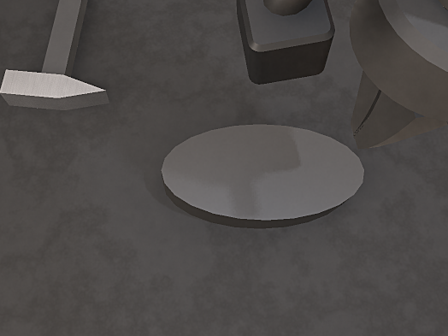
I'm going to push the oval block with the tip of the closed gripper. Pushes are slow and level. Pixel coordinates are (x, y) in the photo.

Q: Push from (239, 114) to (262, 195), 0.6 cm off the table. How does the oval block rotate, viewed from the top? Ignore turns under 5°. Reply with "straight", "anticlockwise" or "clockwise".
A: straight
